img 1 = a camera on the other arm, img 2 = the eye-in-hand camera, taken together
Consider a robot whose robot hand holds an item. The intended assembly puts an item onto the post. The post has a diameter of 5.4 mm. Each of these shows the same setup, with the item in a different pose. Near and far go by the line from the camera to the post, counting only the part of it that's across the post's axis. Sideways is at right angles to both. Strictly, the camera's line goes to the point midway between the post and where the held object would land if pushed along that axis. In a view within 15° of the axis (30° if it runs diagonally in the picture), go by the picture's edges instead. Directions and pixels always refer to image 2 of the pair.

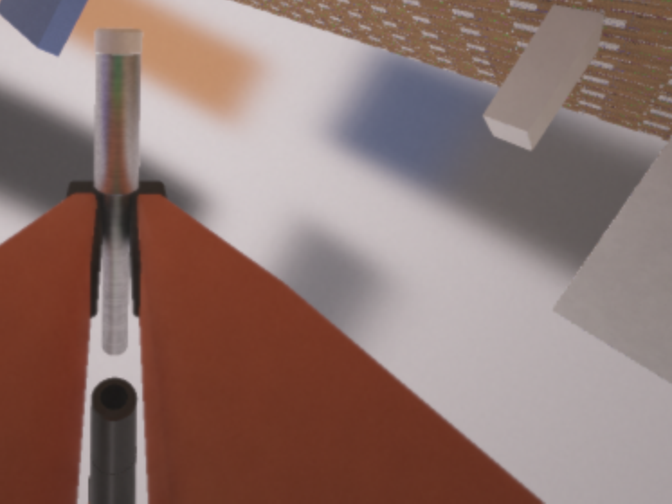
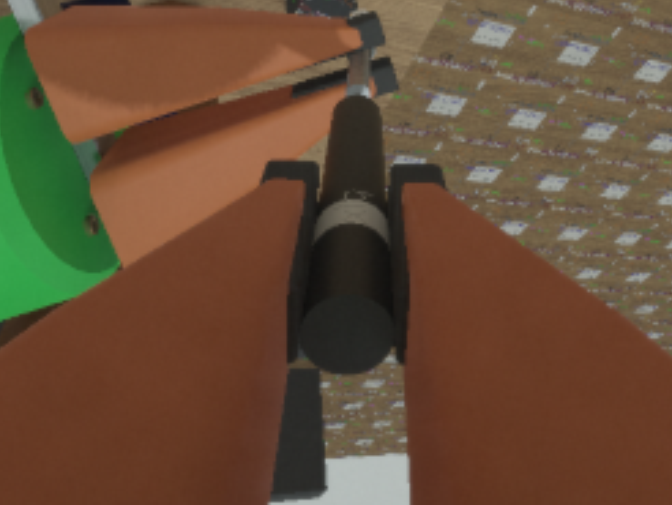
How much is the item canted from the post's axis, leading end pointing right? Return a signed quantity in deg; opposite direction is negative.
0
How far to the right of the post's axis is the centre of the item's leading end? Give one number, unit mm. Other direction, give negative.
0
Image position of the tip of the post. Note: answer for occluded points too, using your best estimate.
(357, 95)

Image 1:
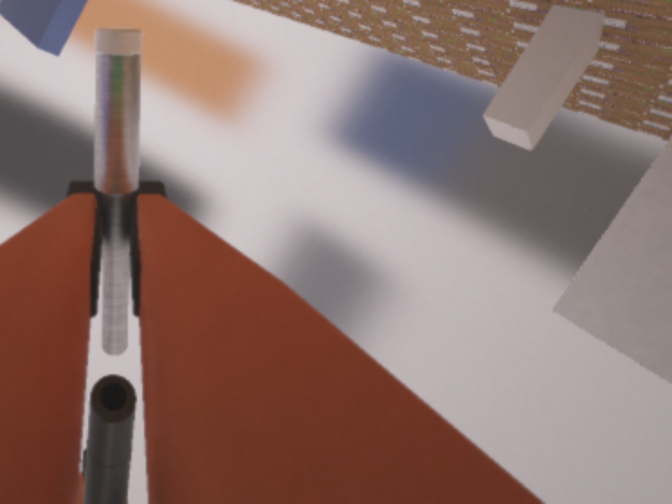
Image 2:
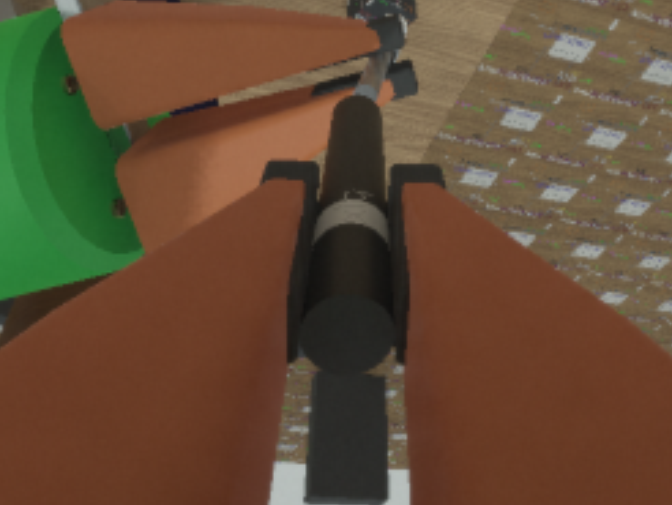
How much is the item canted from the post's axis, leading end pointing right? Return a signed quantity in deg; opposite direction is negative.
-8
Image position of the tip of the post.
(365, 96)

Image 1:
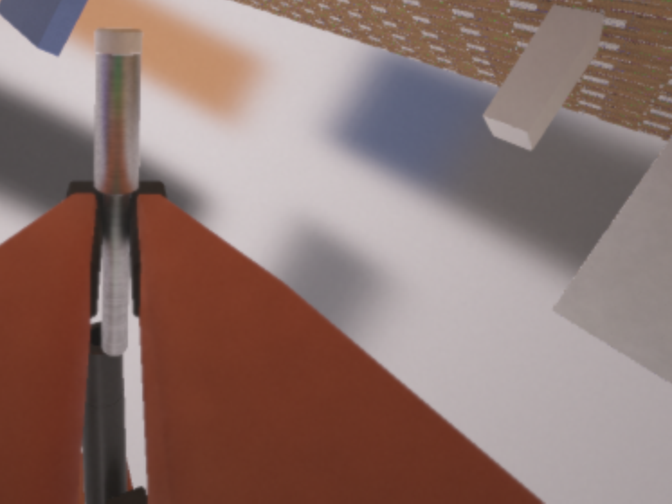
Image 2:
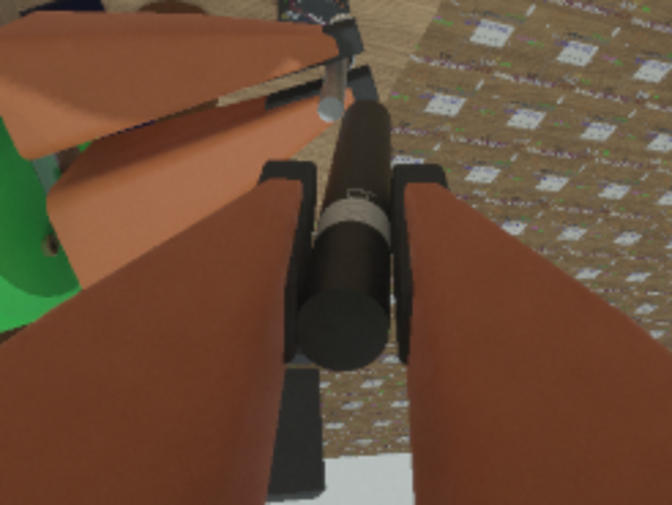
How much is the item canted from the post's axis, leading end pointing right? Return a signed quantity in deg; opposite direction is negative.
3
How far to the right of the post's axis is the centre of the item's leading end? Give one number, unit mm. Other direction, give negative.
7
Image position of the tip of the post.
(330, 109)

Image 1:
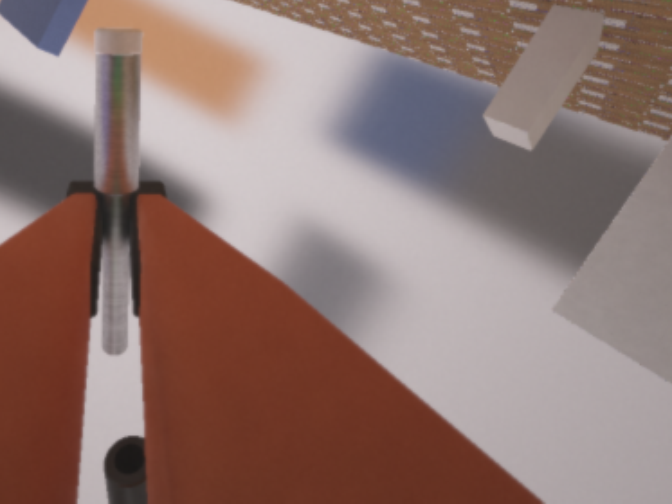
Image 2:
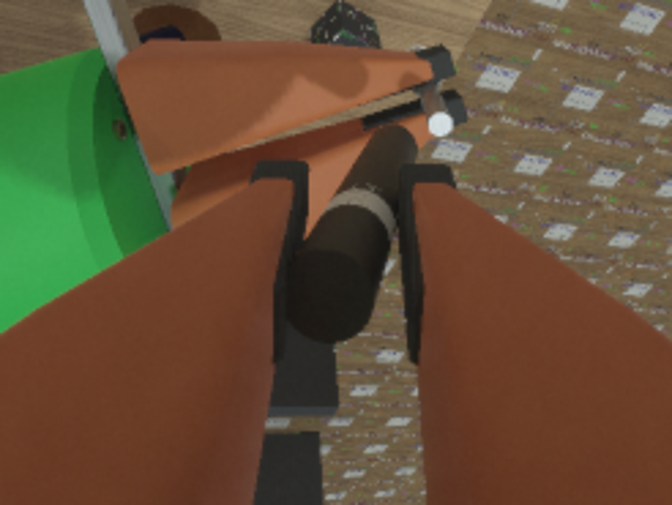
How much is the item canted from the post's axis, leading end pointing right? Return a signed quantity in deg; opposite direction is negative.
8
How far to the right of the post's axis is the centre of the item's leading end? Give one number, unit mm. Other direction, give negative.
-11
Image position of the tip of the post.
(440, 124)

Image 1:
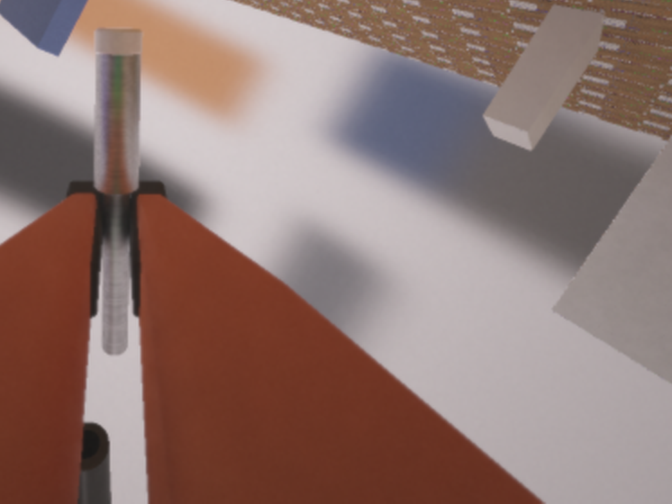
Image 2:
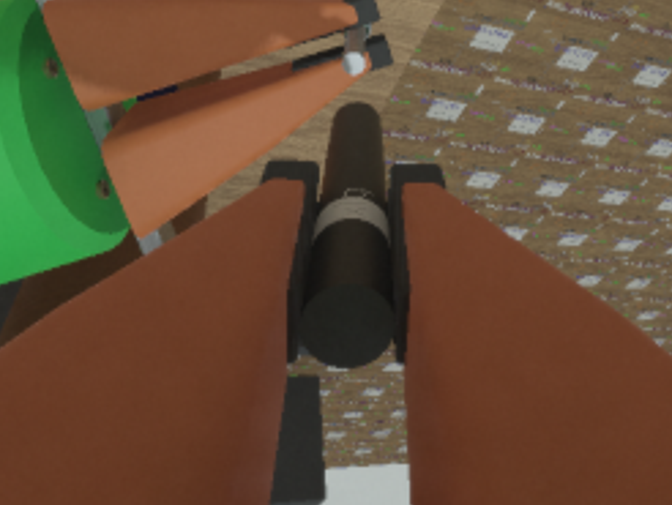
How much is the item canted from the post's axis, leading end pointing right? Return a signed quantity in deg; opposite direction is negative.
0
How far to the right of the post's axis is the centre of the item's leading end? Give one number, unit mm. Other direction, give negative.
1
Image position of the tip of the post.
(353, 63)
